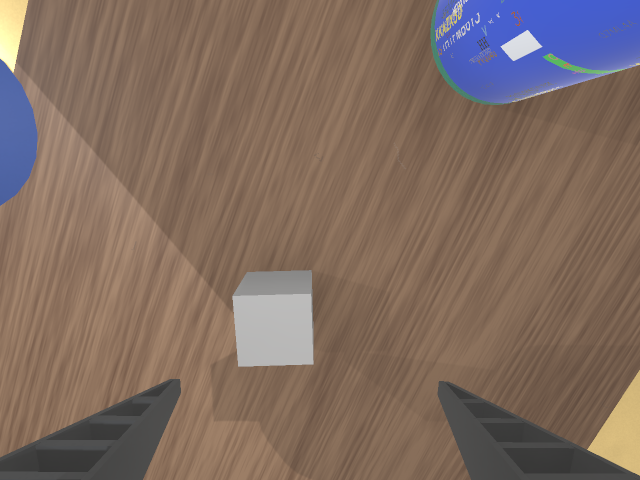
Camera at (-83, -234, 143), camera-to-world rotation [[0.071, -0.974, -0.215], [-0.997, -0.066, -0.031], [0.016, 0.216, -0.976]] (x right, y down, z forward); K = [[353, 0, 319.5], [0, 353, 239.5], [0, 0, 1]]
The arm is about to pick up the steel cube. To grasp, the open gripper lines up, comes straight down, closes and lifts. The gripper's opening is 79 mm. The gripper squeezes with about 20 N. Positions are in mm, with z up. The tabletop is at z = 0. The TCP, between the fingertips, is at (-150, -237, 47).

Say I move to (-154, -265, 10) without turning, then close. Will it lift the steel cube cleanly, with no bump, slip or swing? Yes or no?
No

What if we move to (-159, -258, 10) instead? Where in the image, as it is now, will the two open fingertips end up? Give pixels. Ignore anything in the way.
(263, 351) and (453, 353)

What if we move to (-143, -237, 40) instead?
(187, 352) and (434, 354)
